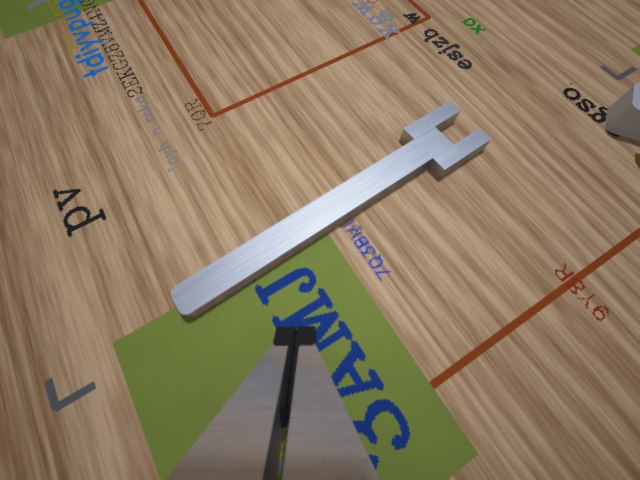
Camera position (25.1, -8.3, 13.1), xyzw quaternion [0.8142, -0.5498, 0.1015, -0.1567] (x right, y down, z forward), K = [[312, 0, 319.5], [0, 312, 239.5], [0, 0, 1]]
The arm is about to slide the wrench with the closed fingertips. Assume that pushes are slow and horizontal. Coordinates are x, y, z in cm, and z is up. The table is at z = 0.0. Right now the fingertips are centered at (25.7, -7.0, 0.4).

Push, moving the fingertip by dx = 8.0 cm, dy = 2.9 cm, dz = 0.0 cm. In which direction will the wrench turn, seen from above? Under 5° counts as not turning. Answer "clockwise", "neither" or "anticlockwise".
clockwise

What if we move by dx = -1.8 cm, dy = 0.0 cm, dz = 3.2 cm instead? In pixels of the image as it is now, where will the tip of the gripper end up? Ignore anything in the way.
(261, 387)

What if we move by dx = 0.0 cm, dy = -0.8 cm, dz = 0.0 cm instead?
(316, 343)

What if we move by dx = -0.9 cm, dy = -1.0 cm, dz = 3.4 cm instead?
(306, 369)
